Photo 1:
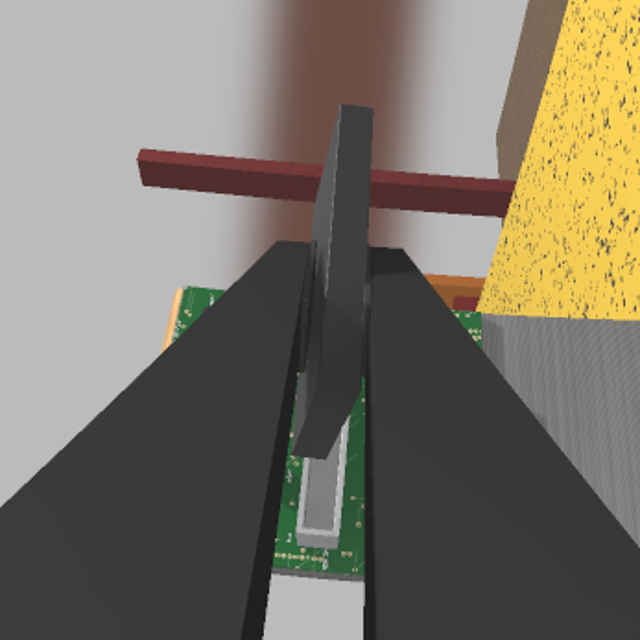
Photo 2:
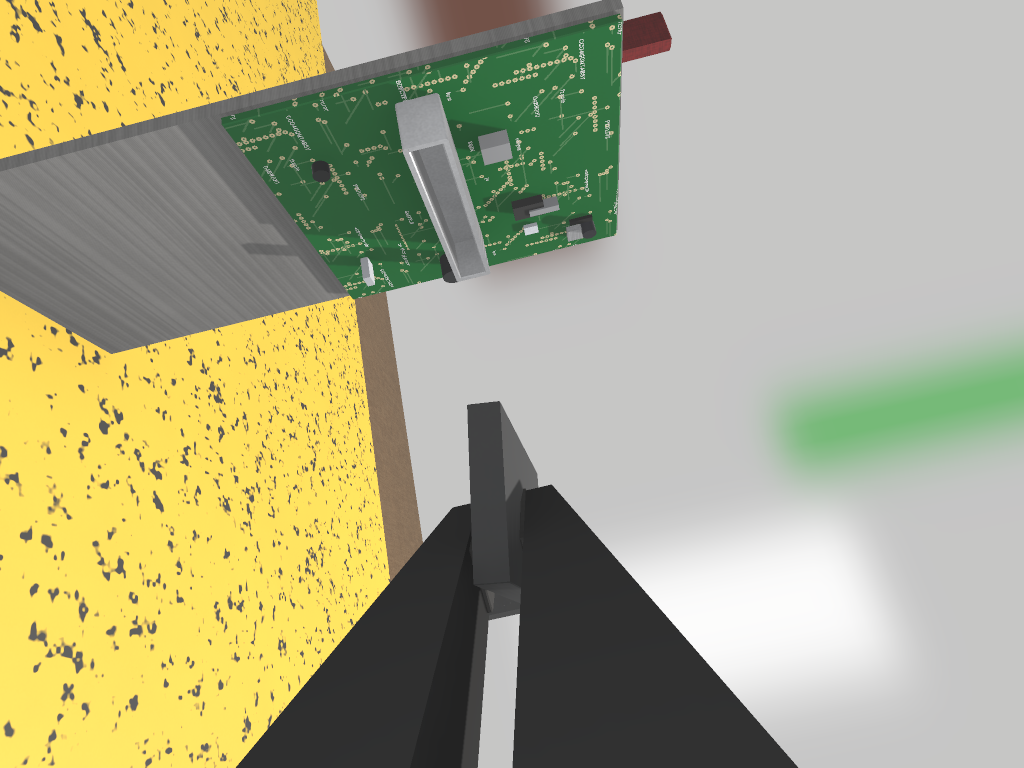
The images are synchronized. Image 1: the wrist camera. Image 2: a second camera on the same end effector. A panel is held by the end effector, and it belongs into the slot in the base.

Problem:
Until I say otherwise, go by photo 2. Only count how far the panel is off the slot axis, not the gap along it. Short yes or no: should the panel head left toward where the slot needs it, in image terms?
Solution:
Yes

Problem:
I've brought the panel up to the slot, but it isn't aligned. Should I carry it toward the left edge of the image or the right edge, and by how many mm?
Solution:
The left edge, 3 mm

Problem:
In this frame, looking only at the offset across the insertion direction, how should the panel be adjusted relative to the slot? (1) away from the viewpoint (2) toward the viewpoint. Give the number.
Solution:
1

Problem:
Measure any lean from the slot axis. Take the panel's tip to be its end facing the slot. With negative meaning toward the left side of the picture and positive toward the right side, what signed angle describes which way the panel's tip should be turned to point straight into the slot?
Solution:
-8°

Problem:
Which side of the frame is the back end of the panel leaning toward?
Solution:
Left
